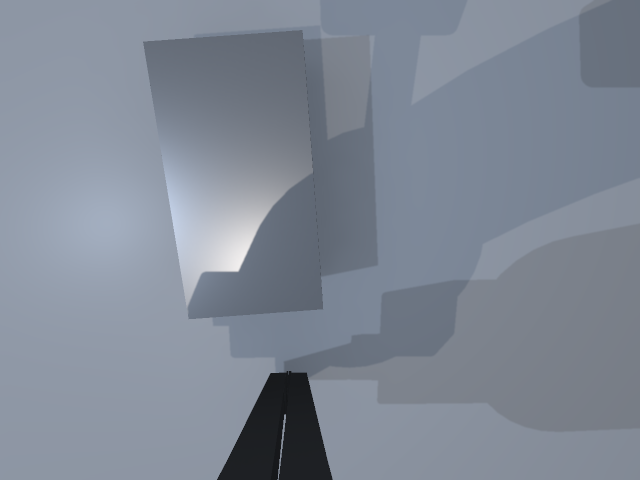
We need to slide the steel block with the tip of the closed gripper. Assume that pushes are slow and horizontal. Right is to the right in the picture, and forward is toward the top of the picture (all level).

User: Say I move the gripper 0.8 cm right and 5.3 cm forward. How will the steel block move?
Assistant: It slides, and turns counterclockwise by about 5° (seen from above).
